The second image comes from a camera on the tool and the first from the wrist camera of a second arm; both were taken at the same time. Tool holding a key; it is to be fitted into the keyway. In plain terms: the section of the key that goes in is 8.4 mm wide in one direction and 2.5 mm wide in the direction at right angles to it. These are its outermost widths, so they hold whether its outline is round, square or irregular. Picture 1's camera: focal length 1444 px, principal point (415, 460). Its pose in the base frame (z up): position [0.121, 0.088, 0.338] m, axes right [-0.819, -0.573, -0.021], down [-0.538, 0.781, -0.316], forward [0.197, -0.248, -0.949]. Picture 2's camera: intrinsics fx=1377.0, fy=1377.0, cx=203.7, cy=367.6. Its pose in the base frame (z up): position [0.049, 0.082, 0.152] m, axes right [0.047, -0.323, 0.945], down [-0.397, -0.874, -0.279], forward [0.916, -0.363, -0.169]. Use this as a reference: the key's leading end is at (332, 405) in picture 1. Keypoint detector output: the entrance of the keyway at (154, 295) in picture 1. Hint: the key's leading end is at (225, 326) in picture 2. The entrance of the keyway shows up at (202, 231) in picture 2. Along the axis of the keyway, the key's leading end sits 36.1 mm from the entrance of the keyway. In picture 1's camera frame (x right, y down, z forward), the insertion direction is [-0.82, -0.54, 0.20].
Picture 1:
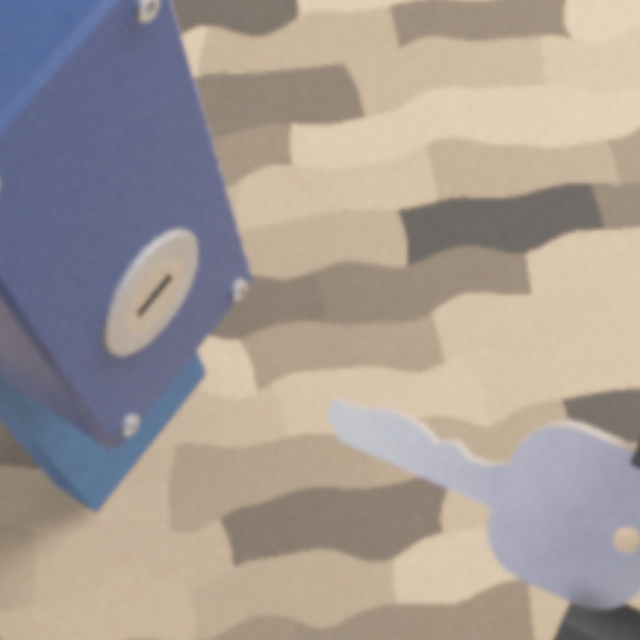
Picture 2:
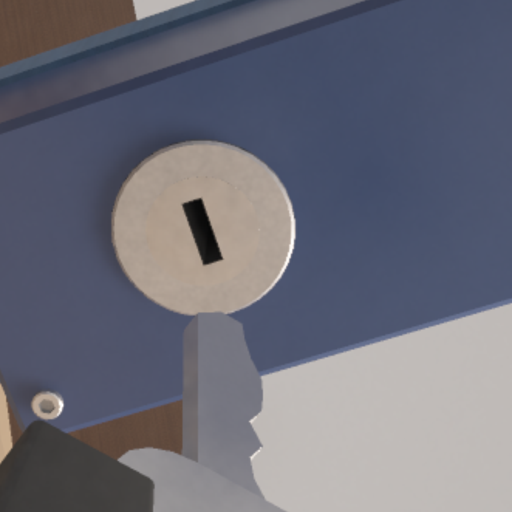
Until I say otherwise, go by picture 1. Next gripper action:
Swing the key's rear end 9.3° down in the image and 2.6° towards the camera, pivoting on its tip. Turn it 36.4° clockwise, as seen from its rear end. Move the key 0.9 mm down in the image and 4.2 mm away from the camera. Then push it straight in.
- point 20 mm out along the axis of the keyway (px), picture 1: (253, 360)
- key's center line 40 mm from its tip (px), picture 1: (572, 511)
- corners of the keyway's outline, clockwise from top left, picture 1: (169, 271), (172, 279), (139, 319), (135, 312)
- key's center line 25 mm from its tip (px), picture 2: (230, 475)
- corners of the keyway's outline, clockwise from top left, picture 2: (181, 203), (201, 197), (223, 259), (203, 265)
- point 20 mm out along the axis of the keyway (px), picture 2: (194, 286)
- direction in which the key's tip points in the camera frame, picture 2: [-0.01, -0.54, 0.84]
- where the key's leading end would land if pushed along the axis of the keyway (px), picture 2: (234, 220)
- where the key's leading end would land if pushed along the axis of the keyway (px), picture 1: (148, 284)
